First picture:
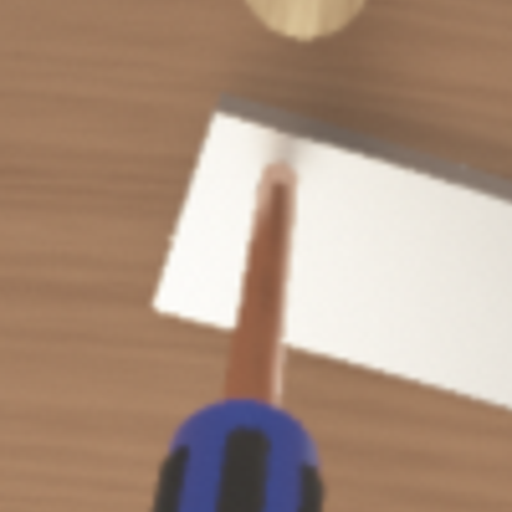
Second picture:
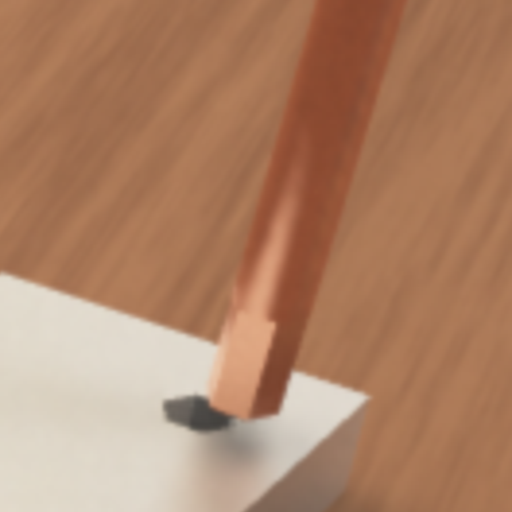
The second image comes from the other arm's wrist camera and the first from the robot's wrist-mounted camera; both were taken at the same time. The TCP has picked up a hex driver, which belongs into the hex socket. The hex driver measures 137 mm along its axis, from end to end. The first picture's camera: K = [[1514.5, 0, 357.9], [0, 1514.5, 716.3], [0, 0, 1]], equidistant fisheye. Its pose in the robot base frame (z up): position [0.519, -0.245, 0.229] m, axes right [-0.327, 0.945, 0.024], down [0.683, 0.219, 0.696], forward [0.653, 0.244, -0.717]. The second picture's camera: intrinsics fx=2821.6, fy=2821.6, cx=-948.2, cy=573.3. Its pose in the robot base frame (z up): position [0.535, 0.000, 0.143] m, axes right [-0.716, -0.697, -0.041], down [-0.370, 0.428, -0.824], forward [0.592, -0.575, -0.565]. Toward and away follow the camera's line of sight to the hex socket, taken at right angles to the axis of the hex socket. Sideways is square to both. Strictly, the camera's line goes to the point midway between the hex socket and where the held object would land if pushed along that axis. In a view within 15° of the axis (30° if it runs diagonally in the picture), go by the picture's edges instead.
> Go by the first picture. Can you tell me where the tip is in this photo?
(278, 177)

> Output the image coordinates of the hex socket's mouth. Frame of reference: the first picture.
(273, 191)

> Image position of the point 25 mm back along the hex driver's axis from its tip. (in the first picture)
(270, 240)

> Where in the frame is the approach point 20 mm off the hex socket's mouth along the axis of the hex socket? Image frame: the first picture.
(270, 247)

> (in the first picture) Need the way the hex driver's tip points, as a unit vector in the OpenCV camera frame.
[0.00, -0.66, 0.75]

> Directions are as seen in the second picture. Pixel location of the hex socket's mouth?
(198, 413)

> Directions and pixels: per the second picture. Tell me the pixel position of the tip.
(241, 405)

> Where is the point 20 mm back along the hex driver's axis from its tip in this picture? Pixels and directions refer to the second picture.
(302, 198)

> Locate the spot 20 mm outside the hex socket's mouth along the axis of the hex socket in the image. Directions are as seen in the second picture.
(243, 210)

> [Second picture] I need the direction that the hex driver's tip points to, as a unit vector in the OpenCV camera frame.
[-0.02, 0.82, 0.57]

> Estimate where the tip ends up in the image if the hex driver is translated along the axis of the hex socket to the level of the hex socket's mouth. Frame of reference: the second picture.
(236, 425)

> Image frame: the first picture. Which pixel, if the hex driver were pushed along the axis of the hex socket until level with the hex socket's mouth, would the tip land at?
(279, 172)

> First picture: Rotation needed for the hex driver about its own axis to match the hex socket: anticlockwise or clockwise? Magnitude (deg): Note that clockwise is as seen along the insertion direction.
2 degrees clockwise

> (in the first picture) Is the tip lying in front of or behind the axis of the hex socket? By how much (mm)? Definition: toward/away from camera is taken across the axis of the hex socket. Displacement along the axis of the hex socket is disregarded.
3 mm in front

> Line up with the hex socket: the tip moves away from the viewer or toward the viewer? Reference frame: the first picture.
away

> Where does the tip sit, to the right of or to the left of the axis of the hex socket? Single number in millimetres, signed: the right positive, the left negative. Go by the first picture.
1

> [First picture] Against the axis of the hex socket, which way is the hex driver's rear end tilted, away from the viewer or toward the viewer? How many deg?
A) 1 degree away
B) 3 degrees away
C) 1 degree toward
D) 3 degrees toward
D

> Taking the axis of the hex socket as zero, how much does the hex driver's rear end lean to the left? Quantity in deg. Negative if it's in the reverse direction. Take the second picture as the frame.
-3

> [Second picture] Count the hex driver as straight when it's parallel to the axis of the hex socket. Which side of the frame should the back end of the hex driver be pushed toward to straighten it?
Left
